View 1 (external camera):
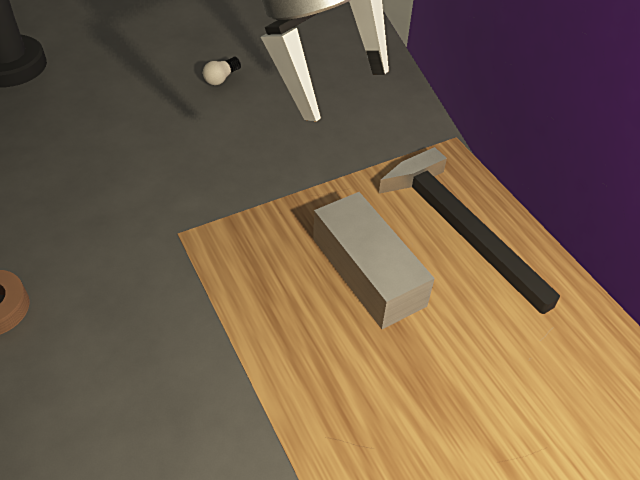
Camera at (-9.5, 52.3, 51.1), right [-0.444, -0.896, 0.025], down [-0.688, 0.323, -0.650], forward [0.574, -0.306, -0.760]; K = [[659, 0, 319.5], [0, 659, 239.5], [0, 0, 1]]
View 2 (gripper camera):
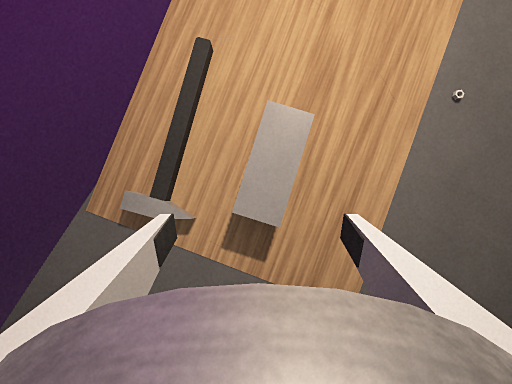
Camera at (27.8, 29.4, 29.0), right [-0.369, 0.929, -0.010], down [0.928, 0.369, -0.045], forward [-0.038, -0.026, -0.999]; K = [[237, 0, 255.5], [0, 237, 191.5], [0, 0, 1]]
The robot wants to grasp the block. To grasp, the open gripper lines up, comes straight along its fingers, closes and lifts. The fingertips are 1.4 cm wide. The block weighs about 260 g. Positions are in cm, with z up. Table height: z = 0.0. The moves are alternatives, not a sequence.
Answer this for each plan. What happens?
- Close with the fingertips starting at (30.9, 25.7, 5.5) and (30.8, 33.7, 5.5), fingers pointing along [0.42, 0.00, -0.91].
The fingers miss it, and close on air.
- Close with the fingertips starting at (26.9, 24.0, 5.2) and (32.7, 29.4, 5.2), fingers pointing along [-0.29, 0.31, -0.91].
The fingers miss it, and close on air.
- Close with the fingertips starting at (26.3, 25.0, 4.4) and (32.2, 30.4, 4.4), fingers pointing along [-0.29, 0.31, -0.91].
It slips out of the fingers as they lift.
